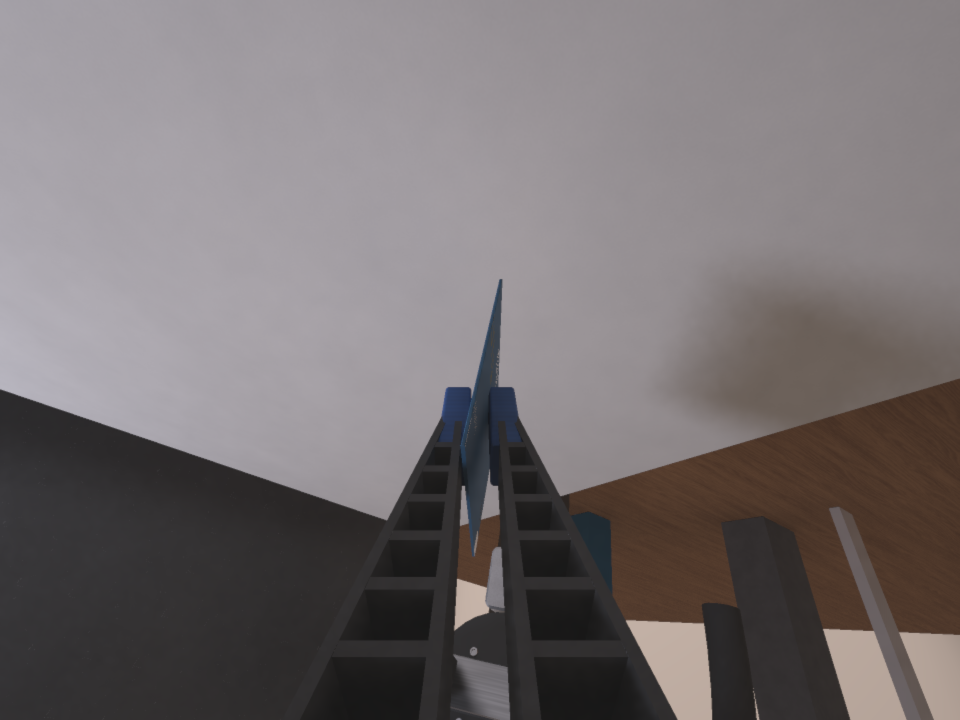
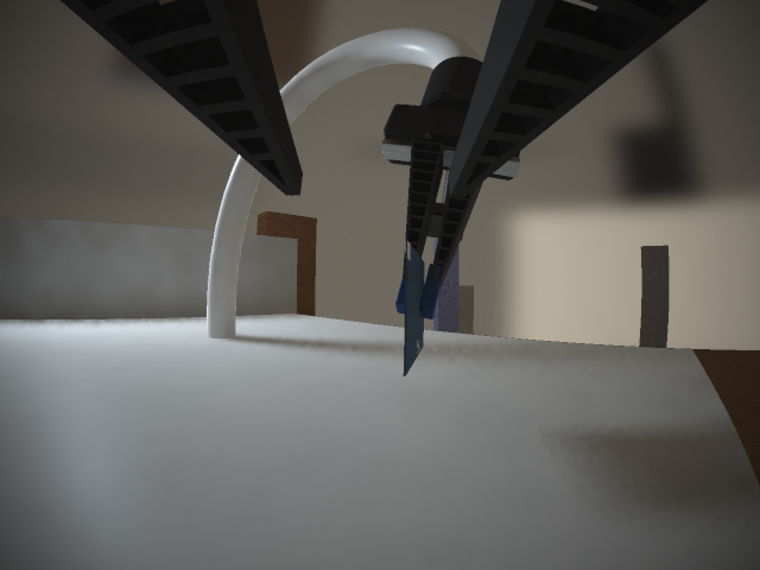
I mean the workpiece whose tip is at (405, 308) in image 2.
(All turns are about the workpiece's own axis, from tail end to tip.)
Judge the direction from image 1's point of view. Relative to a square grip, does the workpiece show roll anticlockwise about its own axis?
No
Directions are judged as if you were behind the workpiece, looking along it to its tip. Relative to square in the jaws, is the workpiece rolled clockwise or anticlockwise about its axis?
Clockwise
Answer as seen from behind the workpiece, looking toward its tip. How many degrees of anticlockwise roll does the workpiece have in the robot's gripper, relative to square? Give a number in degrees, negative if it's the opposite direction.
-10
